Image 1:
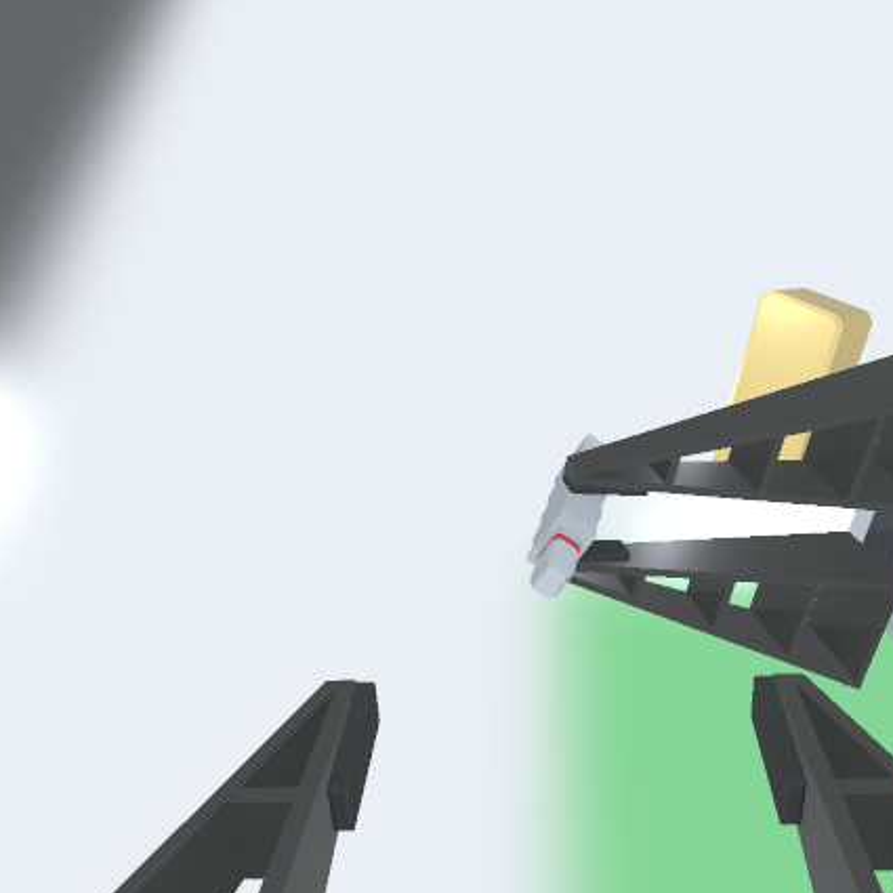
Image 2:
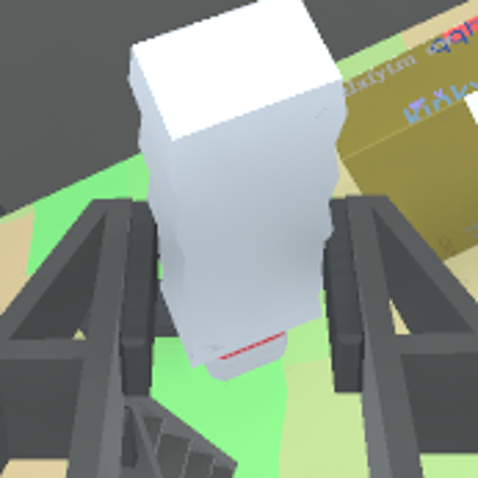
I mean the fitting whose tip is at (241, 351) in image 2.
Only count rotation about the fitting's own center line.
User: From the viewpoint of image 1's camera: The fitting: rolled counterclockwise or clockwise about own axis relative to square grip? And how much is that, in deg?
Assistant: 21° clockwise
